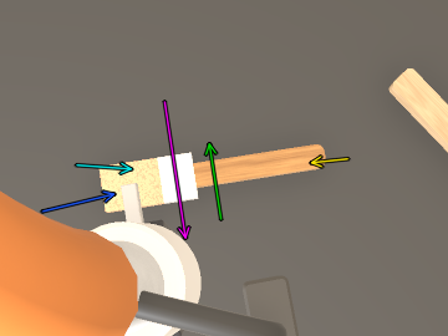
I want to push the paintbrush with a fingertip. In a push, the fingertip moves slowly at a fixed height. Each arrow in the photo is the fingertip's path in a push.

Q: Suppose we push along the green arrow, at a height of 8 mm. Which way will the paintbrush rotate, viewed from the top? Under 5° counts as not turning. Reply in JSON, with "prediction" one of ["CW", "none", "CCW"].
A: {"prediction": "CCW"}
